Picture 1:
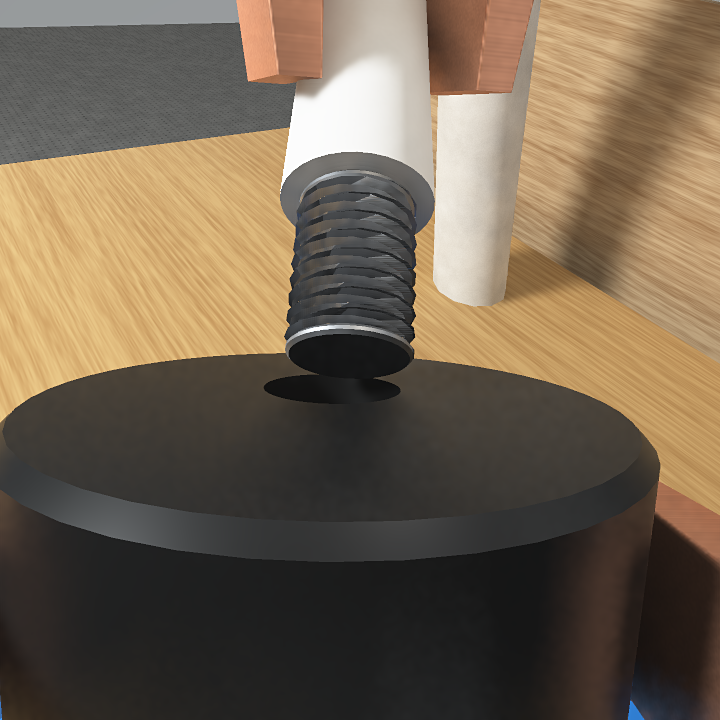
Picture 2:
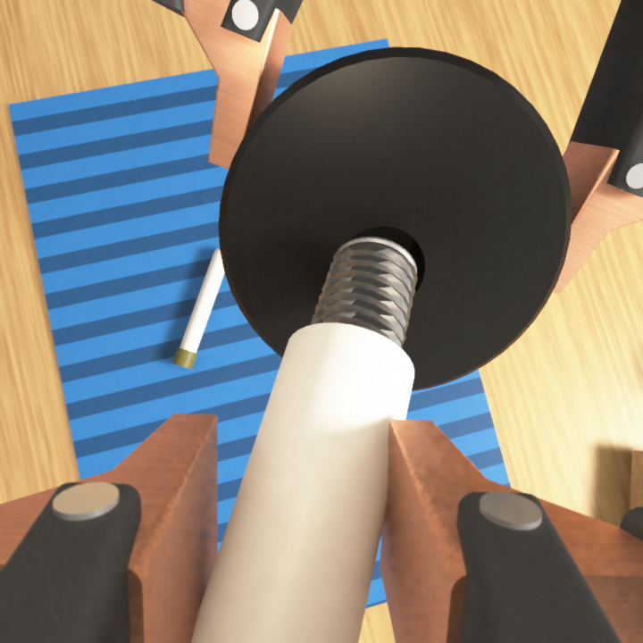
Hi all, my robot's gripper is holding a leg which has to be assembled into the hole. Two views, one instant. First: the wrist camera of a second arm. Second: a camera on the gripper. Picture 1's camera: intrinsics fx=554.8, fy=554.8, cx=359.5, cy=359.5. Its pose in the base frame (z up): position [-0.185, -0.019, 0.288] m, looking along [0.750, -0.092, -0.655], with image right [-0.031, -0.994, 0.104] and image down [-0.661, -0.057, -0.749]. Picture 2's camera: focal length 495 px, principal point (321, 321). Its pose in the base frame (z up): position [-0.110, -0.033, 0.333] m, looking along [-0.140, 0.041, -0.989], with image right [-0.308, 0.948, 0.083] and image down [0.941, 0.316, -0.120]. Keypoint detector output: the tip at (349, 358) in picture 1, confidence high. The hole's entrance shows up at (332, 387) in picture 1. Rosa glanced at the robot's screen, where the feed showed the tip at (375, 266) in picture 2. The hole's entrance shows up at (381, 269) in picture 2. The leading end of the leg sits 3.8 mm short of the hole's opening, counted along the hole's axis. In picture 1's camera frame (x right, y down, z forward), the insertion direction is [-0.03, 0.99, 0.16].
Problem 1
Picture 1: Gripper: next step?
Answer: Swing the leg's back end 31° nearer to the camera, pivoting on its tip. Move the leg 2 mm to the left and 1 mm further from the camera. Then guide it straight in.
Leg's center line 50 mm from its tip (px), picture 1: (365, 52)
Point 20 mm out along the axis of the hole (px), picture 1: (337, 219)
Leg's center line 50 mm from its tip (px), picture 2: (299, 548)
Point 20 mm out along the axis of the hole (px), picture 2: (388, 308)
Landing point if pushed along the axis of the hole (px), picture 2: (374, 260)
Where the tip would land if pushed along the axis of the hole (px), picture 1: (348, 389)
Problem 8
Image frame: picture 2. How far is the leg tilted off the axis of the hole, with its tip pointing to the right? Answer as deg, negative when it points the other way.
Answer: 17
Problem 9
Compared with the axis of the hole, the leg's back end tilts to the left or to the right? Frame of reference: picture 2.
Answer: Left
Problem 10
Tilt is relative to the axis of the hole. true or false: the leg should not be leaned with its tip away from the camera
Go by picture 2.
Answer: false
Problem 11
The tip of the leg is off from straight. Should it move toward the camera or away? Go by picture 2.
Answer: away
